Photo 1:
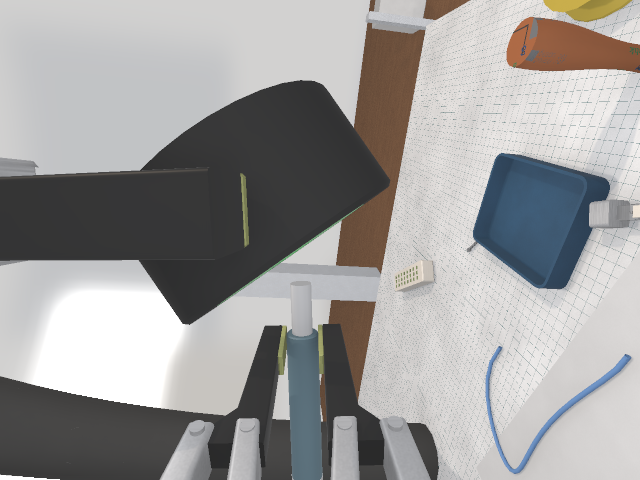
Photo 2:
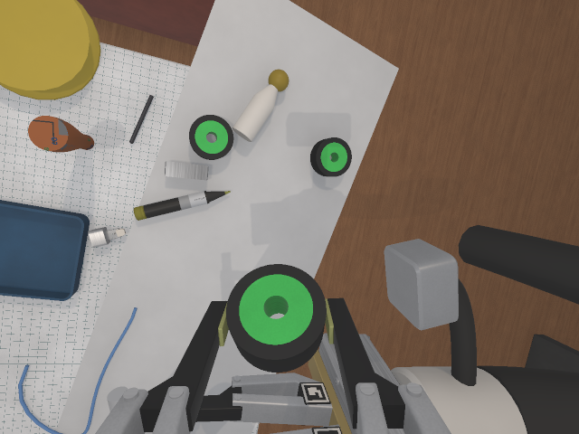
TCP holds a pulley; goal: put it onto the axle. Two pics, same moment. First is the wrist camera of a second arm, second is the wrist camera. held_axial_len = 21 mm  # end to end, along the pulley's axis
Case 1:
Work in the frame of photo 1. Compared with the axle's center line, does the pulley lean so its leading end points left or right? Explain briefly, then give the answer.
Leading end at [291, 254]
20 mm back along its center line: [235, 173]
If it were straight, that would be at [288, 153]
The difference has a component of 54.5 px left
At about 5.04 px/mm, that's 54.5 / 5.04 = 10.8 mm
Its back end leans asin(10.8 / 20) = 33° that way, so its leading end points right
Answer: Right
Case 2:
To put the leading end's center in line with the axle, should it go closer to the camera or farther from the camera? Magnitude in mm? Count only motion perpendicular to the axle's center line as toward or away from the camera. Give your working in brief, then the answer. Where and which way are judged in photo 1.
Photo 1: leading end at [291, 254], axle at [300, 283]
Photo 2: leading end at [278, 324], axle at [117, 393]
Let g be the gap along the axis, d the offset away from photo 1's camera, and s the offset to the right in photo 1
s ≈ -2.1 mm
In photo 1 it looks 5.9 mm out along the axis: 0.97 g + 0.24 d = 5.9
In photo 2 it looks 76.9 mm across the axis (right is positive): -0.92 d + 0.38 s = 76.9
Solving: g = 27.0 mm, d = -84.5 mm
Answer: Farther, 84.5 mm
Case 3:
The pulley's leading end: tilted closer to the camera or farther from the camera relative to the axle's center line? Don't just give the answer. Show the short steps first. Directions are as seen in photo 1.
If it were straight, the pulley would be seen about 81° from end-on
It's seen about 91° from end-on
Its back end leans 91 - 81 = 10° farther from the camera, so its leading end points closer to the camera
Answer: Closer
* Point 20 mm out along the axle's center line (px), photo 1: [299, 239]
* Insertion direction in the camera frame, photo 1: [0.03, 0.99, 0.12]
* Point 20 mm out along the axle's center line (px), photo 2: [110, 360]
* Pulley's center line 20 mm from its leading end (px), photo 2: [276, 308]
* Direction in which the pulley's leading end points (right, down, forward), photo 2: [0.04, 0.65, 0.76]
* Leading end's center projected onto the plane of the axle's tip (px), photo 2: [280, 366]
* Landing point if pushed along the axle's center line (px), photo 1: [296, 379]
